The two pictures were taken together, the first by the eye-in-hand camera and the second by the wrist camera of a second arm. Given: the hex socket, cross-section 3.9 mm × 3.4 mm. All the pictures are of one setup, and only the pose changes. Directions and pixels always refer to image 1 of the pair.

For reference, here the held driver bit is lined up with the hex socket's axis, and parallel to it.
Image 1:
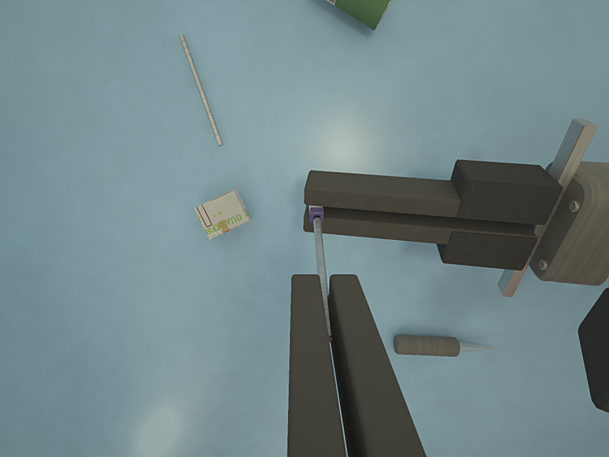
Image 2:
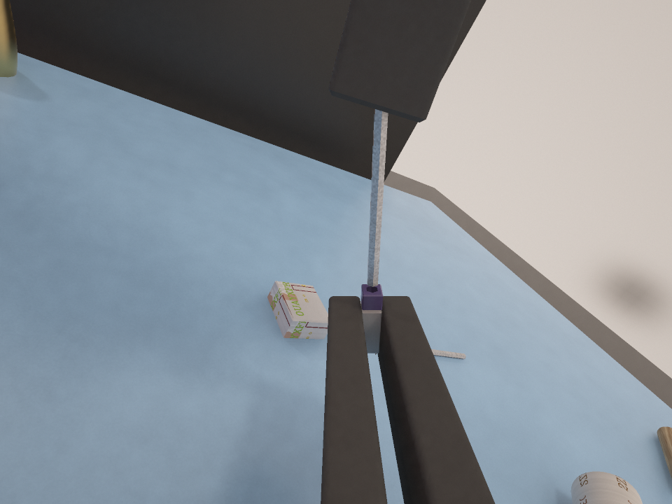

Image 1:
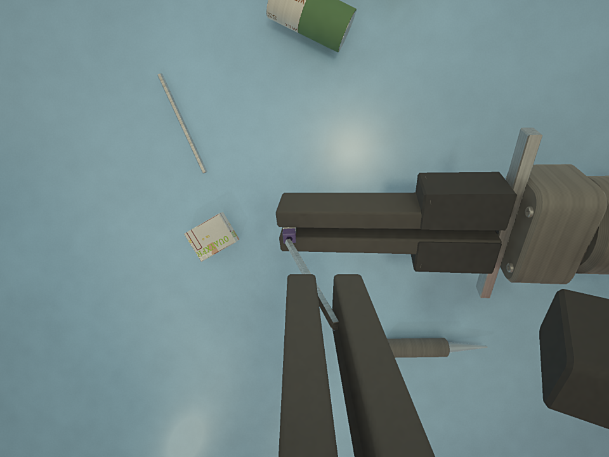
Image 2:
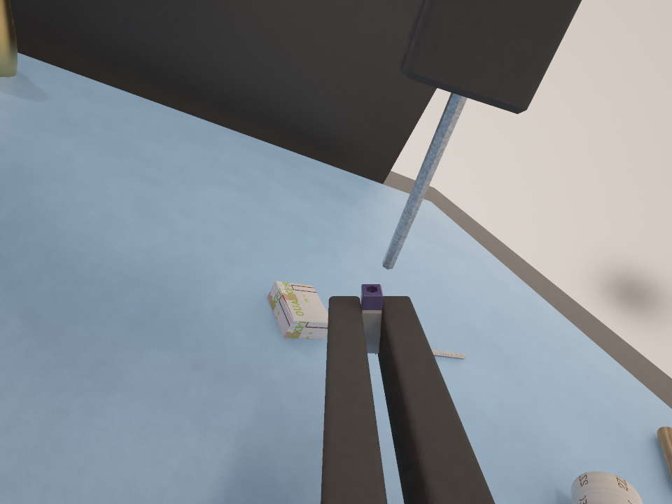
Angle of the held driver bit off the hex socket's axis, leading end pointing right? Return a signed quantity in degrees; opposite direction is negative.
-13
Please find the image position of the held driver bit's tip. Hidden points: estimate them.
(288, 241)

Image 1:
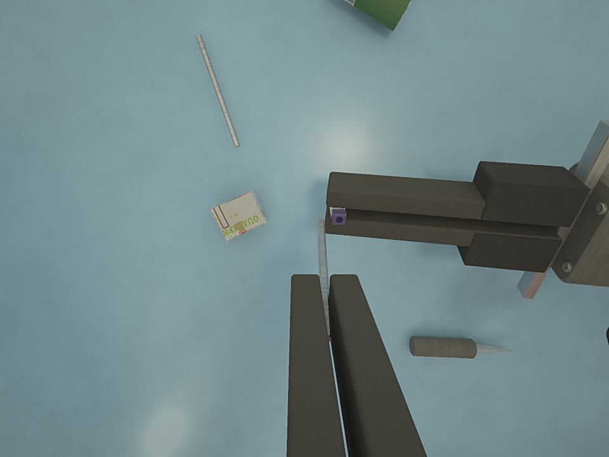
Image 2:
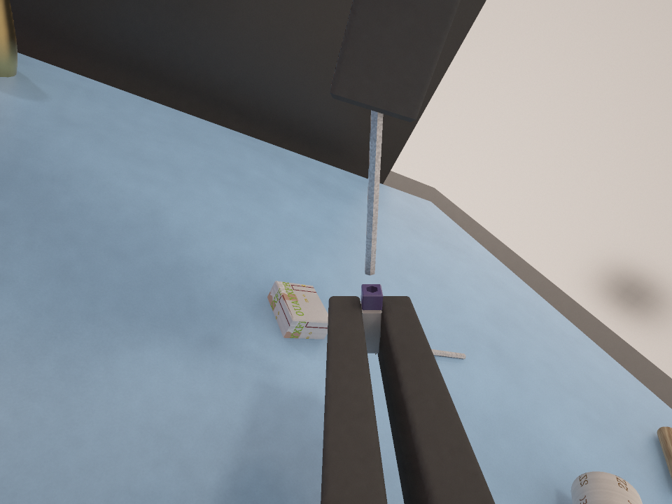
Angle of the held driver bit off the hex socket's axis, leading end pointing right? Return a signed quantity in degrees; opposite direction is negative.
2
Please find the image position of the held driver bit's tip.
(320, 220)

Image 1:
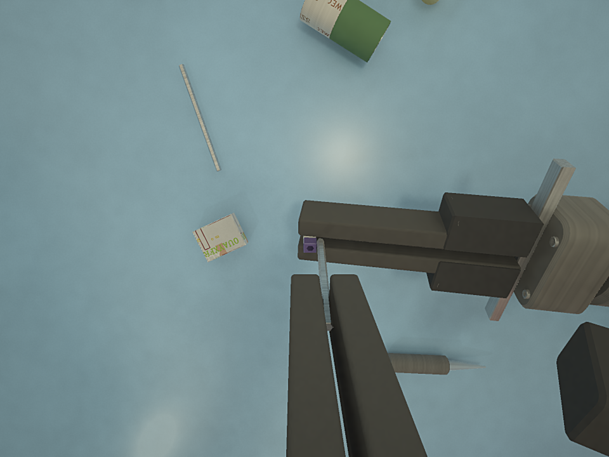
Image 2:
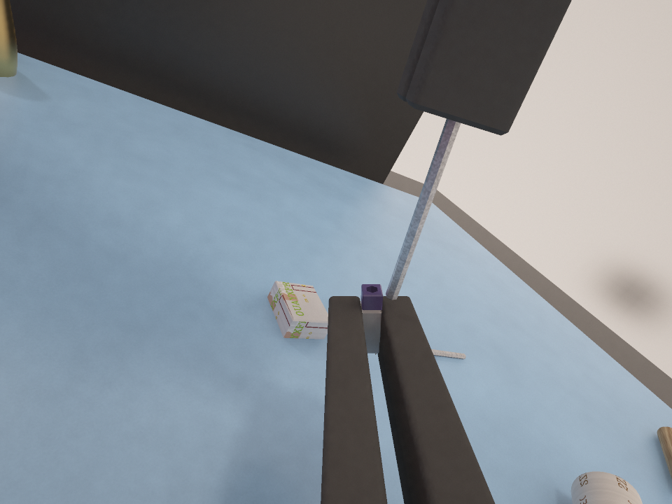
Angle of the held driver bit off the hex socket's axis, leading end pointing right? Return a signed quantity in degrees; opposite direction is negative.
1
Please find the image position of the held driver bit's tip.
(320, 241)

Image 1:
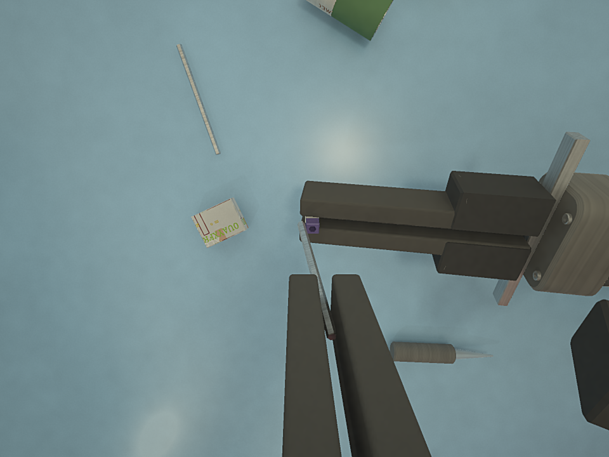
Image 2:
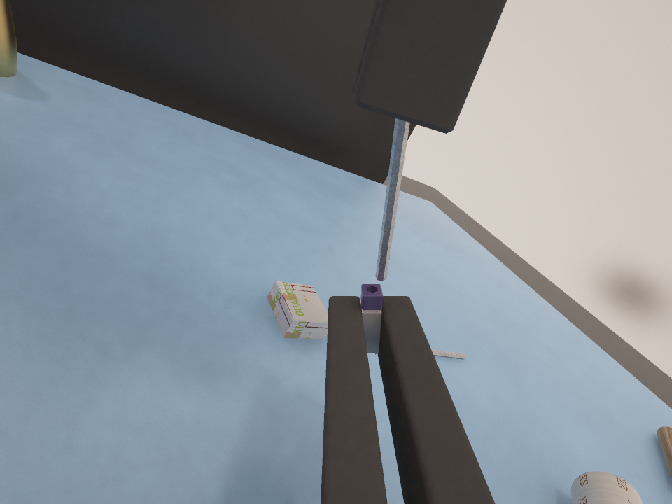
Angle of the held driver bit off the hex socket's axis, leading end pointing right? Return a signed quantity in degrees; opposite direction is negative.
-8
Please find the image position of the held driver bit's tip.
(300, 223)

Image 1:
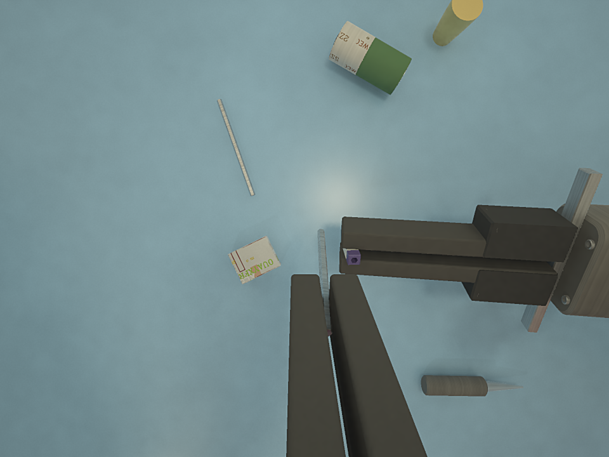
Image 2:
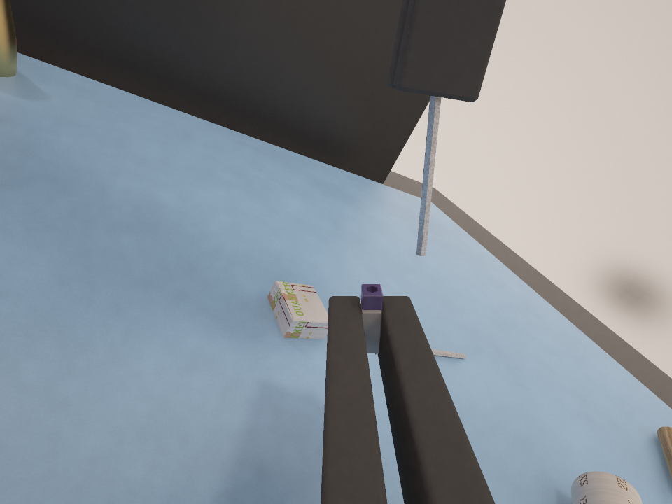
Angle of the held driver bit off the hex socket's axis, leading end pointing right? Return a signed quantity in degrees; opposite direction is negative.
4
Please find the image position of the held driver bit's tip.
(320, 231)
